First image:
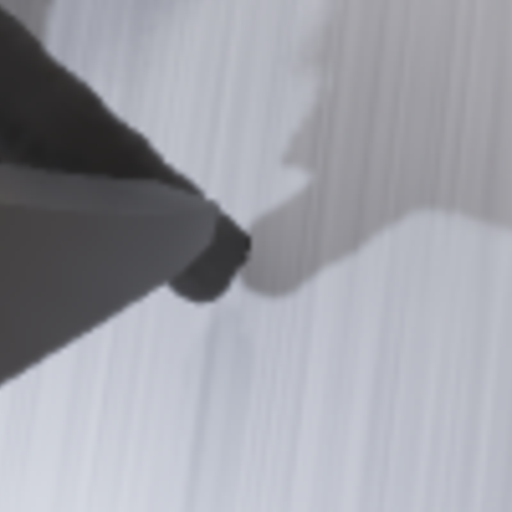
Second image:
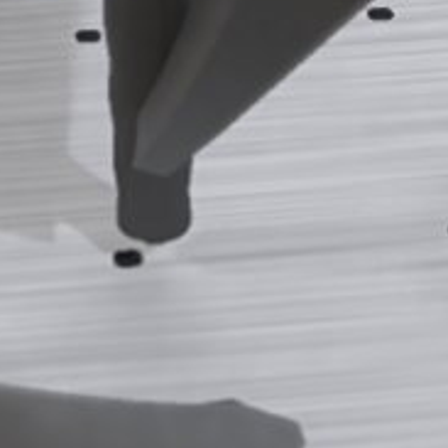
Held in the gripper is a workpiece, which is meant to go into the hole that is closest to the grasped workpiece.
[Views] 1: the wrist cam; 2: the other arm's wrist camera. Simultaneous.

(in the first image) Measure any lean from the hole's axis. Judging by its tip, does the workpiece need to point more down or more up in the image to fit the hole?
up
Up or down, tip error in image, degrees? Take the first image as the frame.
Down 6°
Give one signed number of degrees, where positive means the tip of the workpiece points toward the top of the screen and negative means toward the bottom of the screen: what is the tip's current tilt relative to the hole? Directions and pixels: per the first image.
-6
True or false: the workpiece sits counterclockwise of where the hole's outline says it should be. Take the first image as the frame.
False.
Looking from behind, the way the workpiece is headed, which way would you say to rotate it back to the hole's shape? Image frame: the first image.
Counterclockwise.
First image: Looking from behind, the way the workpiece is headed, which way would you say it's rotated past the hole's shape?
Clockwise.
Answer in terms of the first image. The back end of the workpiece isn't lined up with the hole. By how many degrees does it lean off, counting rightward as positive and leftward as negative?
-3°
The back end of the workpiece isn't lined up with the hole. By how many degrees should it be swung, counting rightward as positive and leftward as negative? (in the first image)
+3°
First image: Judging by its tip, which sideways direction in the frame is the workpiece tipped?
Right
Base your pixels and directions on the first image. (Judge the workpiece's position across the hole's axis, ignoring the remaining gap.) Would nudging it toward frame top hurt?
No
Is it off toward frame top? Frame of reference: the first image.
No
